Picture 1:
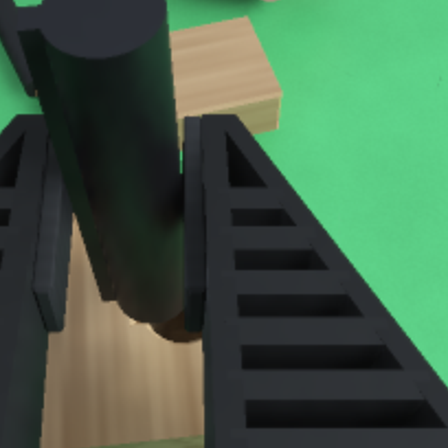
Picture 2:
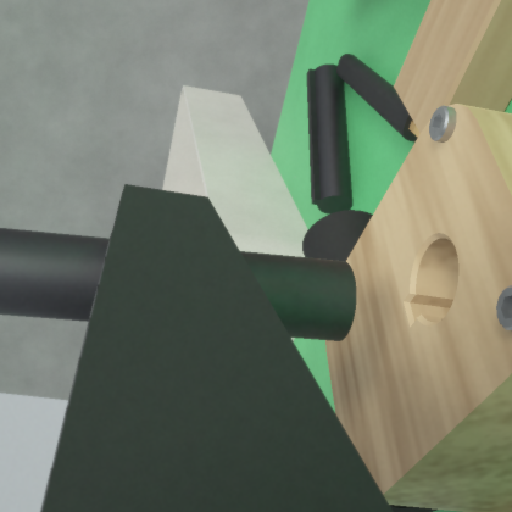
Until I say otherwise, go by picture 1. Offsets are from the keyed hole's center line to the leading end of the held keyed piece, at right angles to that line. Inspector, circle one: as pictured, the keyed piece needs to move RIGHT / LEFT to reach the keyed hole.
Right

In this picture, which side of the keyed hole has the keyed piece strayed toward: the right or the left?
It has strayed toward the left.

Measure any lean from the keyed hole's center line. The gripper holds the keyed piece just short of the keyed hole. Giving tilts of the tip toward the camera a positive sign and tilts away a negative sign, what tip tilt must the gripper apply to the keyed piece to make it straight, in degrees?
+2.4°

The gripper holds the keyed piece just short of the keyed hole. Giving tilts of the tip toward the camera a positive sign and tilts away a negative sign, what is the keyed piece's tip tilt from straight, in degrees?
-2.4°

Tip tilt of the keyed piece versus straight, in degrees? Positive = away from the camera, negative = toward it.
+2.4°

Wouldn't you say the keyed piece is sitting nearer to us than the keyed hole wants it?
Yes

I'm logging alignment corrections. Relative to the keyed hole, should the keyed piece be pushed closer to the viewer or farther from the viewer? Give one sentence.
It should be pushed farther from the viewer.

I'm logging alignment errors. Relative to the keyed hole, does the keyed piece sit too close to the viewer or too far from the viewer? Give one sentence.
It sits too close to the viewer.
